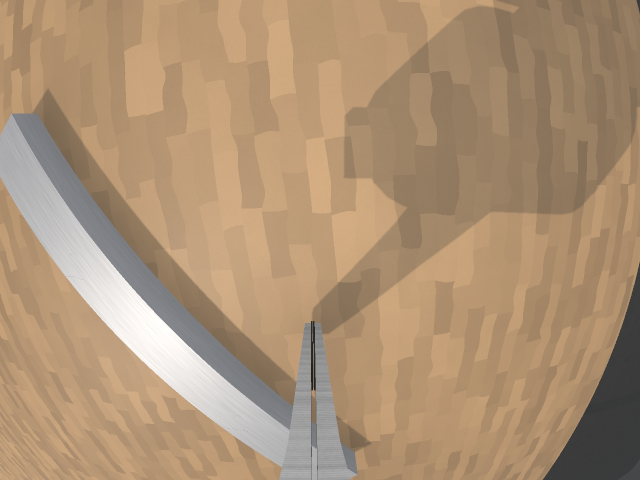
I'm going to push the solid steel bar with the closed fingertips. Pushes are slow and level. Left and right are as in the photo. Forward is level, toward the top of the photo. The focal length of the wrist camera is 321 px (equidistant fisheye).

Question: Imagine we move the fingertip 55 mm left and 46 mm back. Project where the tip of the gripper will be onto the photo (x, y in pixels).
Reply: (205, 403)

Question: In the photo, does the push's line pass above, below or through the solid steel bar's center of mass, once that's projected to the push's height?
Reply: Below it

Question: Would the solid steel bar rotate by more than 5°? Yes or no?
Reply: Yes
